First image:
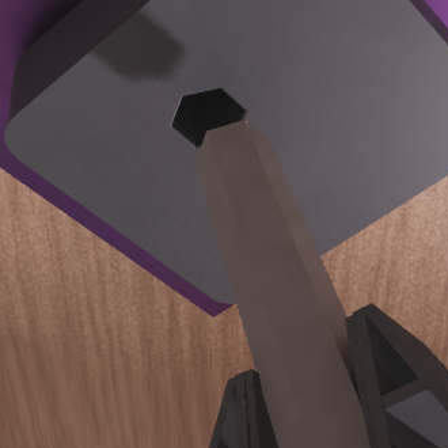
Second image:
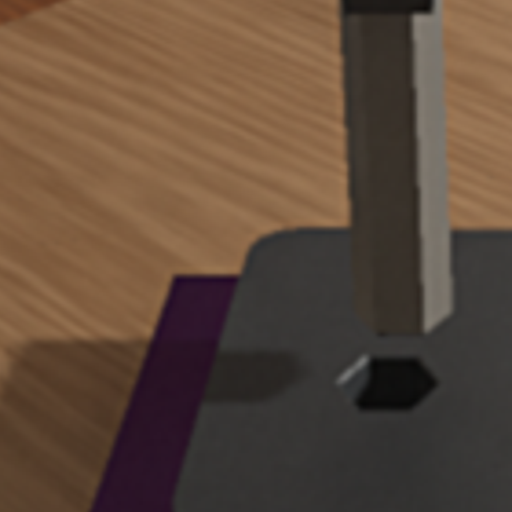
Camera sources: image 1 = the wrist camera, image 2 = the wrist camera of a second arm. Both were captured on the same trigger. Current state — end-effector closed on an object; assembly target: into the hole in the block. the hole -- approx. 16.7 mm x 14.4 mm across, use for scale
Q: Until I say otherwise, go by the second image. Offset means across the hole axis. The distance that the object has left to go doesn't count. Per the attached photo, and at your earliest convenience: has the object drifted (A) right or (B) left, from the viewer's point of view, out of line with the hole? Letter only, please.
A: A
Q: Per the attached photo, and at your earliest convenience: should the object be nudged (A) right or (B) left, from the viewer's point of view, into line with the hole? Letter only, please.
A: B
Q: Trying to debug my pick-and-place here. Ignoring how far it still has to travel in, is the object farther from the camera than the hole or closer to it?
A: Farther
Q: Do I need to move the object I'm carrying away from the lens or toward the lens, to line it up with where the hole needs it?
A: I need to move it toward the lens.
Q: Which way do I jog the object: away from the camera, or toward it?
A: toward
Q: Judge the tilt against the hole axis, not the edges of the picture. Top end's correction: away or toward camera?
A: toward
